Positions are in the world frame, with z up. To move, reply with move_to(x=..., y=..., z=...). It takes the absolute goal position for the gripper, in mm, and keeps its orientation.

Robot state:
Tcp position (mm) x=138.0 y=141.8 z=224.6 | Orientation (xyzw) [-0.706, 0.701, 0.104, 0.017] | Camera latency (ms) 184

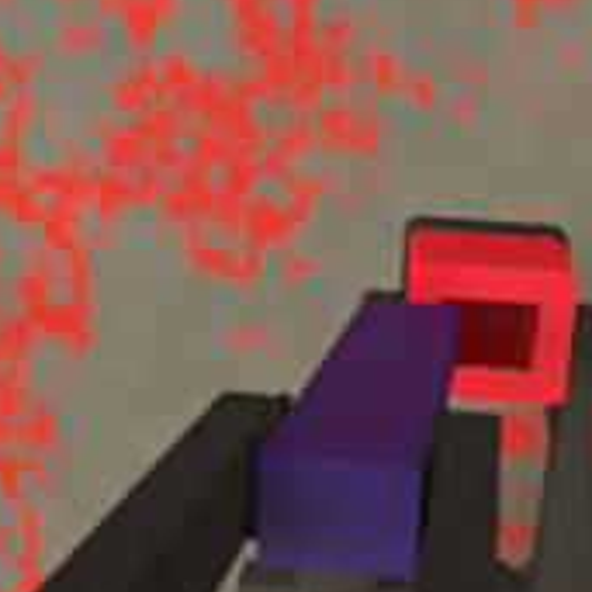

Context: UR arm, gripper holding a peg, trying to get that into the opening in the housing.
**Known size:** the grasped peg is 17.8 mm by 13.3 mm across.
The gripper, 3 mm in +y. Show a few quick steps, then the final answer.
Now at x=138.0 y=141.8 z=224.6
Move by x=0.0 y=3.0 z=0.0
x: 138.0 + 0.0 = 138.0
y: 141.8 + 3.0 = 144.8
z: 224.6 + 0.0 = 224.6
Answer: move_to(x=138.0, y=144.8, z=224.6)
